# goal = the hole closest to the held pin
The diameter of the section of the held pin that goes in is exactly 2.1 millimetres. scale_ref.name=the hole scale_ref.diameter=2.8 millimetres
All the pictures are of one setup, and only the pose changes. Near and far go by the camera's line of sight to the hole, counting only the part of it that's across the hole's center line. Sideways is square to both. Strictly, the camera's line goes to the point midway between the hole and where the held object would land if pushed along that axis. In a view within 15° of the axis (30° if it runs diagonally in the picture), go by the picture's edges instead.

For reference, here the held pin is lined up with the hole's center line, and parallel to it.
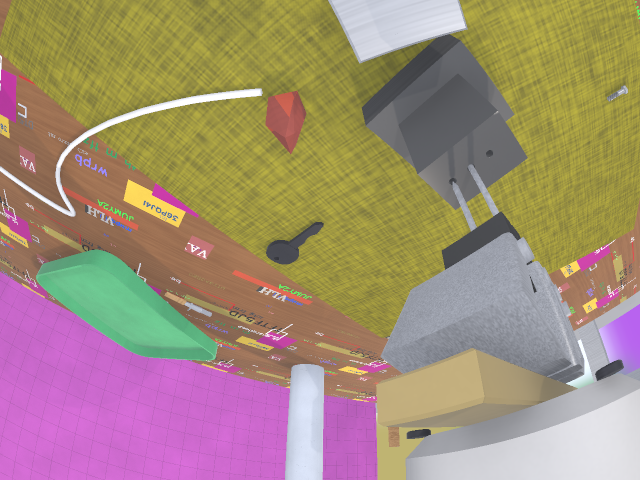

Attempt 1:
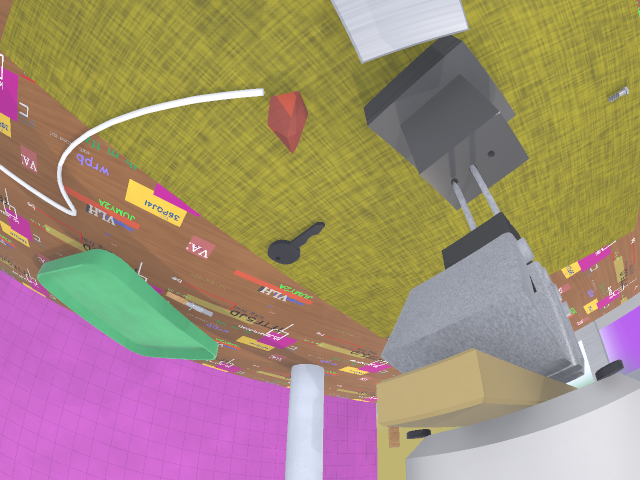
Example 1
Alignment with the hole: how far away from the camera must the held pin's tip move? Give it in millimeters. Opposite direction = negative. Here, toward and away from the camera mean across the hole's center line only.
0

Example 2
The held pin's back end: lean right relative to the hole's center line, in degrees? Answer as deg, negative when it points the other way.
0

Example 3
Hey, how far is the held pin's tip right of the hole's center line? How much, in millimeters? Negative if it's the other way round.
0

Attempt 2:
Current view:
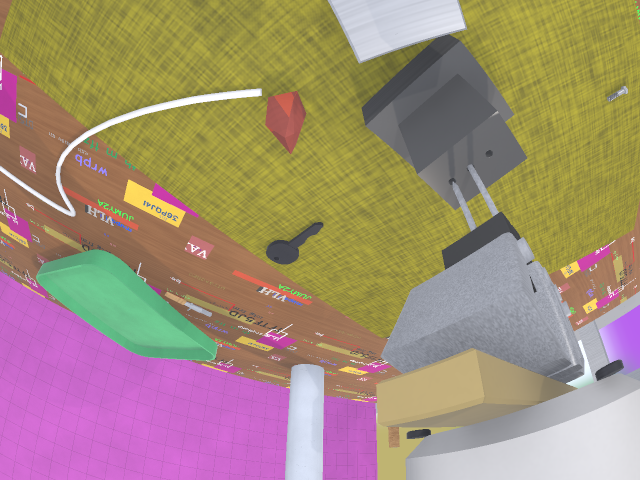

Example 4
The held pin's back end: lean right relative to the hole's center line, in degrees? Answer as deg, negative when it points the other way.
0

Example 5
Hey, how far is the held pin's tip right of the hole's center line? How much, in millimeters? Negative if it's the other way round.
0

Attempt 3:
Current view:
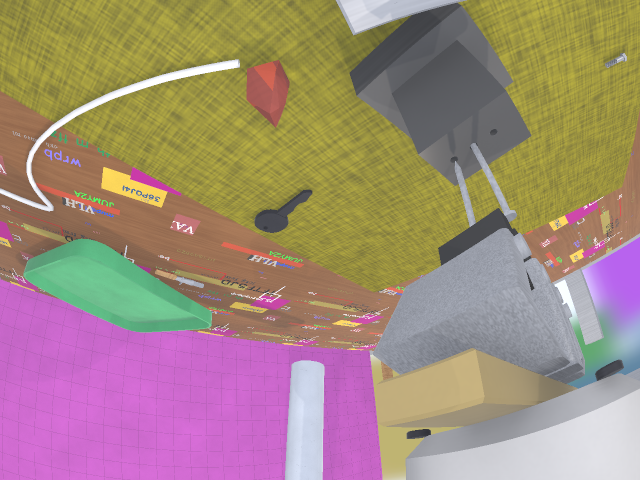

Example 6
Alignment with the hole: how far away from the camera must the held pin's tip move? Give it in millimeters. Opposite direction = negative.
1

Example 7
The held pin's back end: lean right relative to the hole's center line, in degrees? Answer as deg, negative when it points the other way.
-7
